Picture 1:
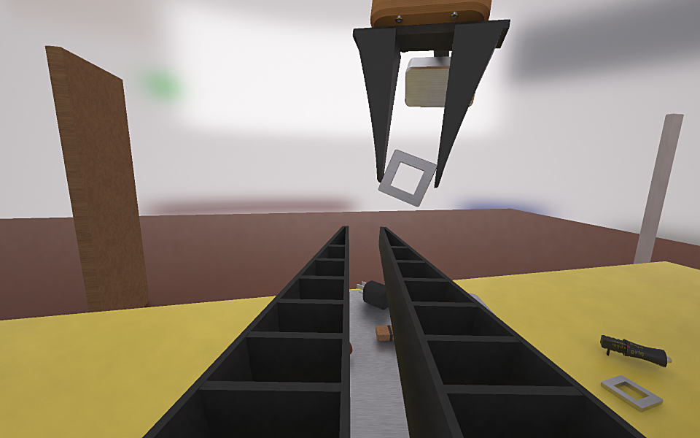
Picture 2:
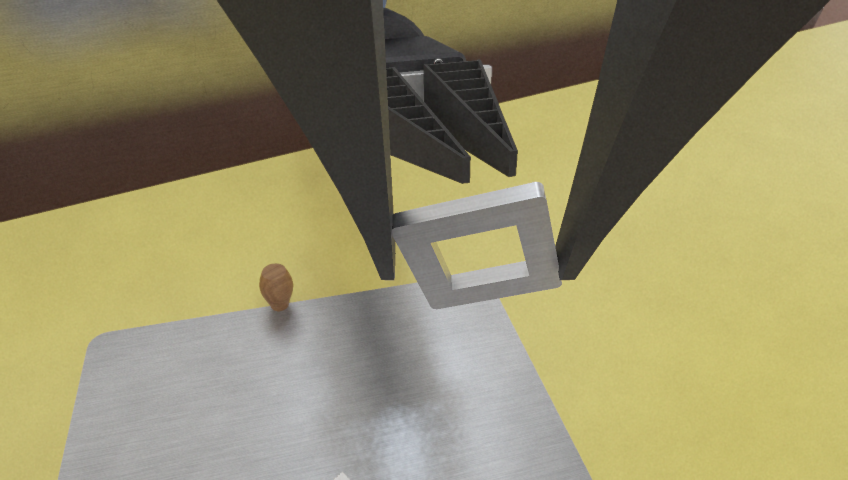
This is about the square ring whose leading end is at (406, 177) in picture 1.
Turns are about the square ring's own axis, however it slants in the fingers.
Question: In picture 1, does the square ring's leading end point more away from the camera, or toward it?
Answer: toward
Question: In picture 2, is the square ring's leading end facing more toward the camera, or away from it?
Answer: away
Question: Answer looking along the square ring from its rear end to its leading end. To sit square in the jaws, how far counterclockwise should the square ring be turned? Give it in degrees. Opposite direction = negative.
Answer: -17
